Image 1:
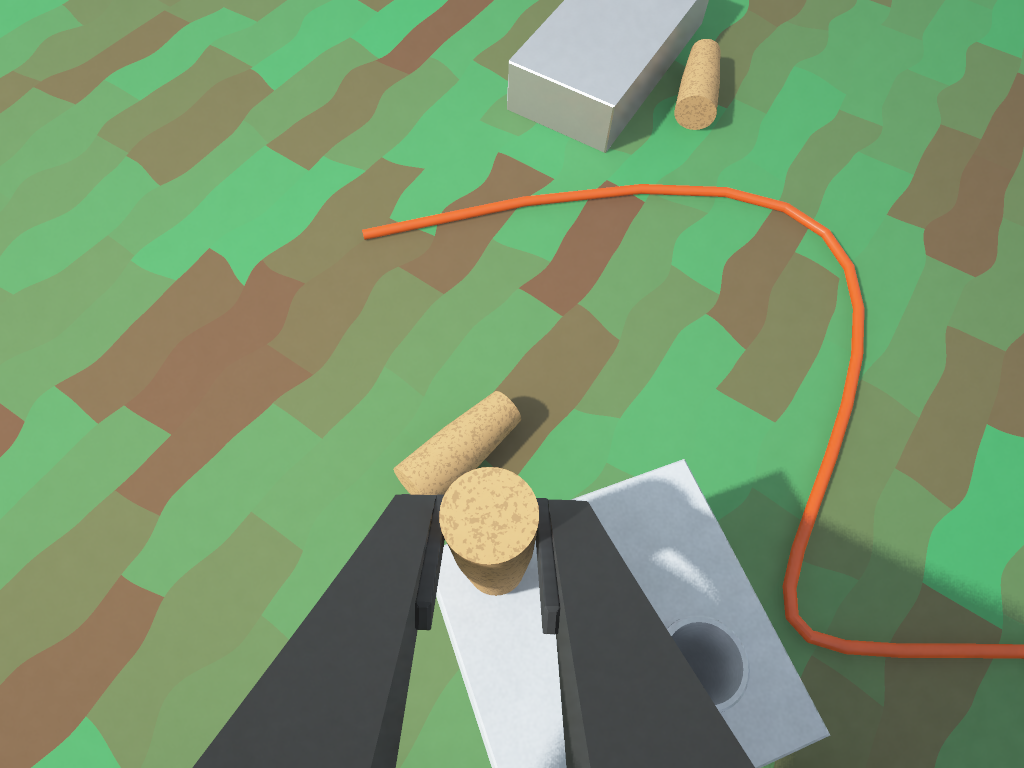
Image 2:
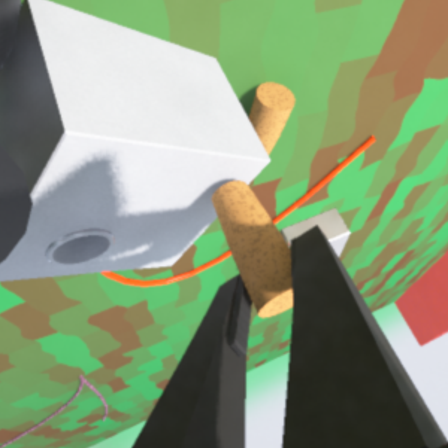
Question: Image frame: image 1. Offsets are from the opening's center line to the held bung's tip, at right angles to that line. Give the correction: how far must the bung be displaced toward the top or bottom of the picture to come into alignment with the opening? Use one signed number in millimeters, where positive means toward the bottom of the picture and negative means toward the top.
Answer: +16.3 mm
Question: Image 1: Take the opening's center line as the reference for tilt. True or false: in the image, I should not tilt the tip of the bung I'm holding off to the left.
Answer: False
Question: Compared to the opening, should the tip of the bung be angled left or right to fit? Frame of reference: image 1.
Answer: Left.
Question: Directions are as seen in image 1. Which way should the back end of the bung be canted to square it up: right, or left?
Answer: It should be canted right.
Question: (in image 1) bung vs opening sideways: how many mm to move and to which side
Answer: 37.3 mm, right
